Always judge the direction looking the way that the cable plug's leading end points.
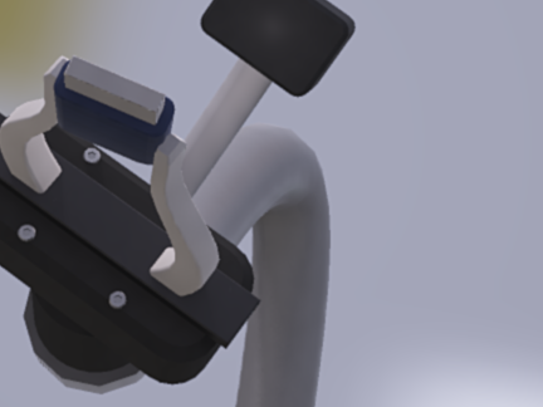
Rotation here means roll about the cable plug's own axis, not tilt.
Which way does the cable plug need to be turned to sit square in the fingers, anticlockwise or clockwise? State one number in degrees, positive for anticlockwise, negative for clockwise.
13.3
